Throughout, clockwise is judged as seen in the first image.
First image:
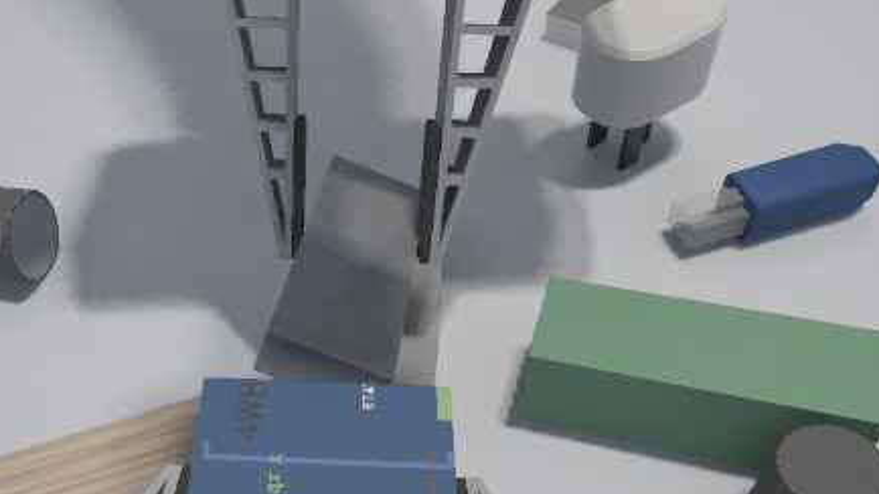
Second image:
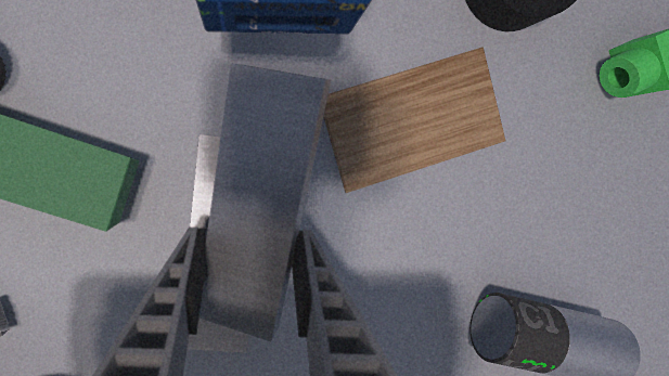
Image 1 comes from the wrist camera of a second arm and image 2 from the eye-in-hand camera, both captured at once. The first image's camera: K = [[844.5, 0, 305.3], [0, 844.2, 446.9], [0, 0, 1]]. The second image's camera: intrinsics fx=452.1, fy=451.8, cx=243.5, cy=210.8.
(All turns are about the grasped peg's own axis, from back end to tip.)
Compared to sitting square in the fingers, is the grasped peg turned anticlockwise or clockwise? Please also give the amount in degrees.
Clockwise, 18 degrees

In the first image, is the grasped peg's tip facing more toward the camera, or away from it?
Toward
